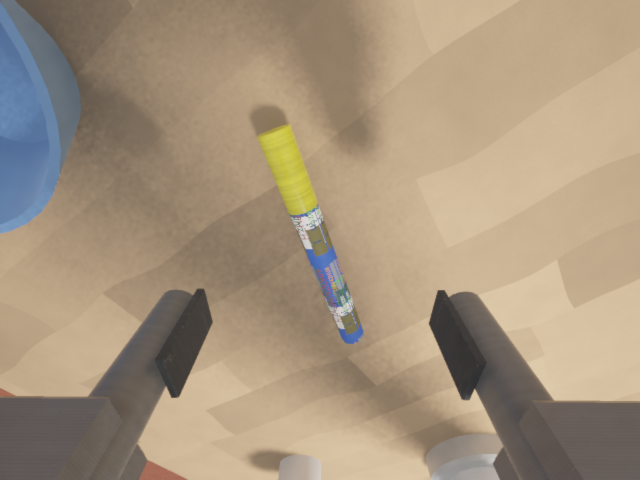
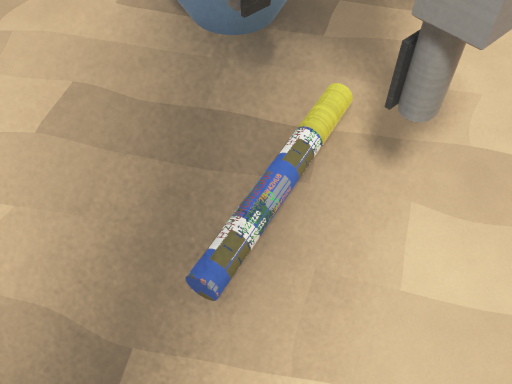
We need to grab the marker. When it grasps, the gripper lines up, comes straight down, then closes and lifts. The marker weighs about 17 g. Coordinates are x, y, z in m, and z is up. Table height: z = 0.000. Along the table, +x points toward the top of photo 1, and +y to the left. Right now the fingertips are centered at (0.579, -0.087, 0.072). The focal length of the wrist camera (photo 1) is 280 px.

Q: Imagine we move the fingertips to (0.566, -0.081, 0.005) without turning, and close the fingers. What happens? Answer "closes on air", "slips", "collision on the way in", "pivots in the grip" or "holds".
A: holds

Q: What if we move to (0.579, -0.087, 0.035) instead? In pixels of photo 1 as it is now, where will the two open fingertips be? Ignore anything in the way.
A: (237, 249) and (405, 250)

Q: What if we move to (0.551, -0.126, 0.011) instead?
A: (321, 268) and (453, 269)
